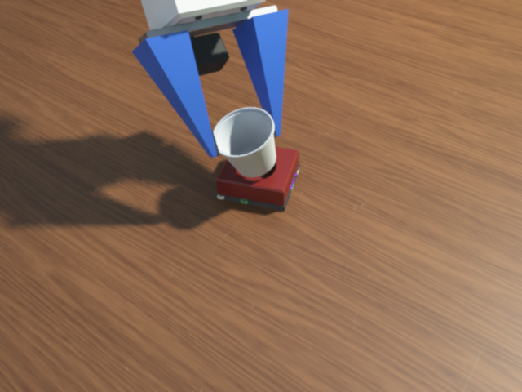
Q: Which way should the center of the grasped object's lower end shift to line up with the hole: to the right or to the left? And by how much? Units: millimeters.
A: left, 1.2 mm
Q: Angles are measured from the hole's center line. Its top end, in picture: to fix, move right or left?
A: right
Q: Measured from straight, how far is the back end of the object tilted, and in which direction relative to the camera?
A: 9.2°, toward the camera
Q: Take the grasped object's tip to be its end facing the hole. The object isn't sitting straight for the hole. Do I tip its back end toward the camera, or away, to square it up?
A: Away
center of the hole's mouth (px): (254, 165)
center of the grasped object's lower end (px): (255, 160)
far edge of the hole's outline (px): (254, 151)
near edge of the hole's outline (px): (255, 180)
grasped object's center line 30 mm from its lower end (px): (244, 134)
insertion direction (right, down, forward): [0.02, 0.71, 0.70]
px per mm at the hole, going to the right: 1.3
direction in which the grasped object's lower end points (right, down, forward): [0.27, 0.56, 0.78]
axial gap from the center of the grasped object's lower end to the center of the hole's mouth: 6.9 mm
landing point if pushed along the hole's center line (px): (256, 167)
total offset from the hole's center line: 2.3 mm
